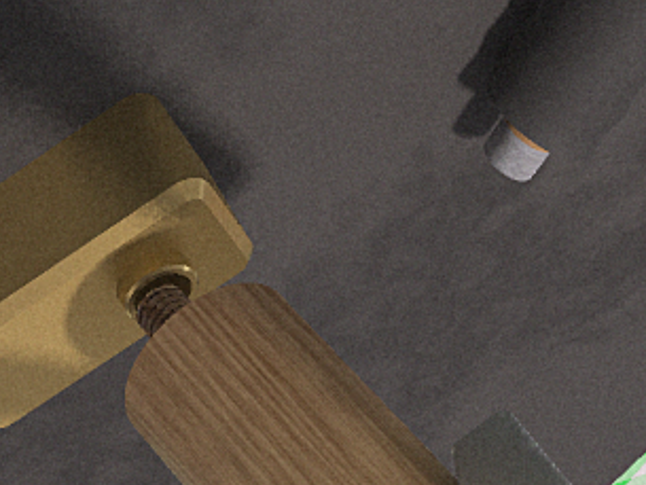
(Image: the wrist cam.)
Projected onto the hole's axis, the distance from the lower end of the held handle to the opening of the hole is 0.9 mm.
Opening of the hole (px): (163, 296)
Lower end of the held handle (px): (158, 306)
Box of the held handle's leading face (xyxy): [135, 283, 180, 327]
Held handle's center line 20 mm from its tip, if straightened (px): (219, 415)
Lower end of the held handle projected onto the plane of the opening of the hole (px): (155, 301)

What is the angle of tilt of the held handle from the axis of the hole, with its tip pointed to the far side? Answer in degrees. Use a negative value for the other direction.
4

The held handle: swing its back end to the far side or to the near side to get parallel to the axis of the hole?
Far side

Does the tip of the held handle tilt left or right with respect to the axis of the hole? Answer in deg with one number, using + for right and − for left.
-10

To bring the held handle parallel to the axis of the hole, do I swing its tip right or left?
Right
